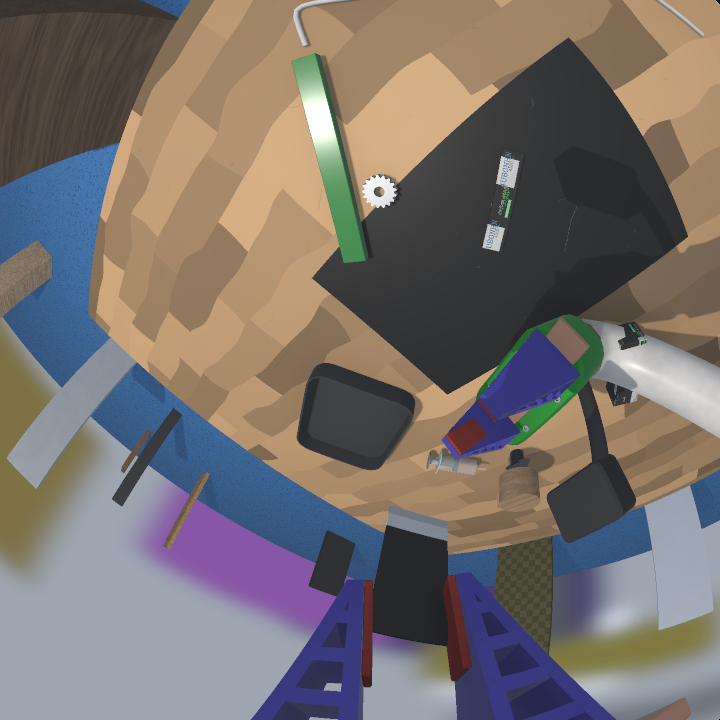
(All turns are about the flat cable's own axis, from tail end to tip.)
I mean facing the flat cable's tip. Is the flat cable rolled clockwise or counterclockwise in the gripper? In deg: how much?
counterclockwise, 18 degrees
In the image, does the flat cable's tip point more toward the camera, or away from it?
away
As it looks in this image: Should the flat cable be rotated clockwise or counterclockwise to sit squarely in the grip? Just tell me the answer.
counterclockwise
